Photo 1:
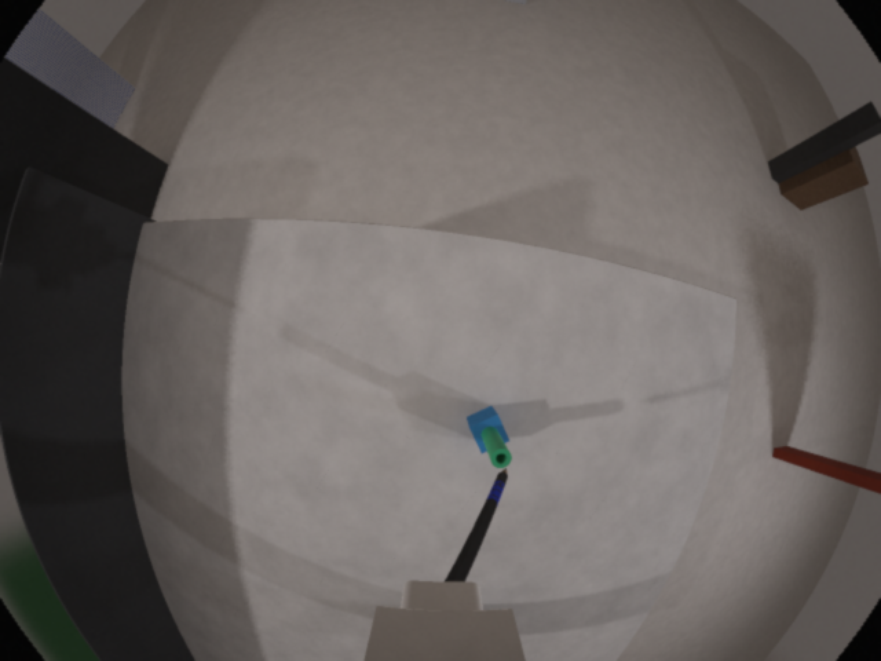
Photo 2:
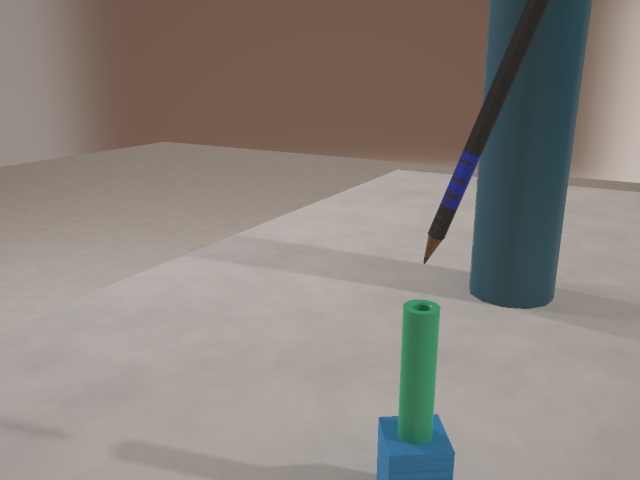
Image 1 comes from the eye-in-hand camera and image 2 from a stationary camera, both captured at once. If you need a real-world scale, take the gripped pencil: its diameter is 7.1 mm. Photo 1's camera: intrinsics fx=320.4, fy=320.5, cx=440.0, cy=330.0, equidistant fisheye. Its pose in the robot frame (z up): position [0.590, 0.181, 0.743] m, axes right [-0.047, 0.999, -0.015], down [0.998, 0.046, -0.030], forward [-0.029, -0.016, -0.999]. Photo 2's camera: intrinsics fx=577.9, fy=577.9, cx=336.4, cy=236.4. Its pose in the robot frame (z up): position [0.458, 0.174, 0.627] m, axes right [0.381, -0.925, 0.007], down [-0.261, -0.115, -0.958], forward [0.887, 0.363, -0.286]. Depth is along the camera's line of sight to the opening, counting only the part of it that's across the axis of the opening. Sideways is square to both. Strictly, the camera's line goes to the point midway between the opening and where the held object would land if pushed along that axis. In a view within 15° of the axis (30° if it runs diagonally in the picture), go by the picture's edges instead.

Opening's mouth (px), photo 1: [501, 458]
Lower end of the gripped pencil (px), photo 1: [505, 468]
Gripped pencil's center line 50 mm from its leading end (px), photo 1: [490, 506]
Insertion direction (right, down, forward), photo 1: [0.01, 0.03, 1.00]
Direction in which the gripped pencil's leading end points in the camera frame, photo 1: [0.34, 0.01, 0.94]
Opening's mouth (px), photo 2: [421, 306]
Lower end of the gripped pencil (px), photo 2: [424, 263]
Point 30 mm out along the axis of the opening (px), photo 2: [425, 235]
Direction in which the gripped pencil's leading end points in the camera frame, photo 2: [-0.32, 0.88, 0.36]
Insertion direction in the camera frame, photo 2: [-0.01, 0.96, 0.29]
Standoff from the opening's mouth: 18.4 mm
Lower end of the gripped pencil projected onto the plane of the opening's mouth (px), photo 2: [421, 306]
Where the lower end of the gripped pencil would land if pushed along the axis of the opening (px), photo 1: [501, 458]

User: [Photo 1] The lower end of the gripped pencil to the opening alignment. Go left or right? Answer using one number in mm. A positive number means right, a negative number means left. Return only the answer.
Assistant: 0.0

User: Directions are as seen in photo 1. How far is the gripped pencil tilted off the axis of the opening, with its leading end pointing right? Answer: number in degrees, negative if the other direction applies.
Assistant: 18

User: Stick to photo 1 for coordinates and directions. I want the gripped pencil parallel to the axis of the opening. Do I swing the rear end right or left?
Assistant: Right

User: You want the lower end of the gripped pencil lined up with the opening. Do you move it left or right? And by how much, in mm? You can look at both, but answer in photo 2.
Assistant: Left, 0.1 mm

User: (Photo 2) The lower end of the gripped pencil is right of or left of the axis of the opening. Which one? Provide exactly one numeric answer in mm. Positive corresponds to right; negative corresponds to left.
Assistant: 0.1
